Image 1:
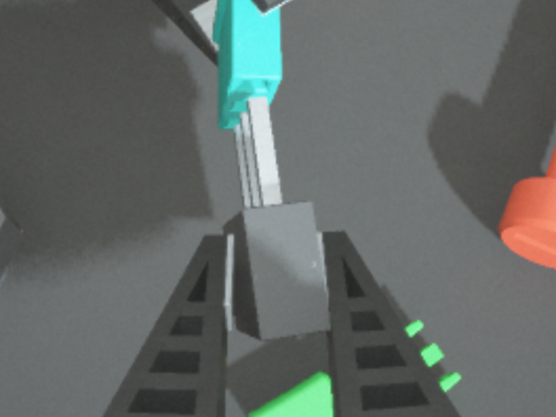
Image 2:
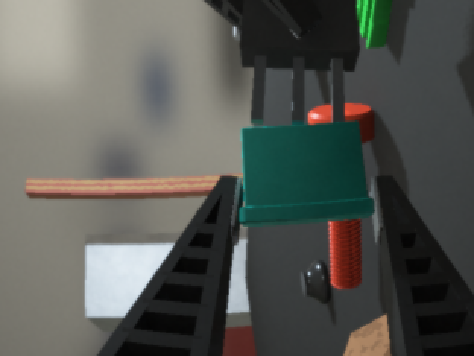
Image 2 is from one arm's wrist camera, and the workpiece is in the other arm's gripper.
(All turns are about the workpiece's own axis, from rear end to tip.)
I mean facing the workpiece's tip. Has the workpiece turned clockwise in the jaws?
No
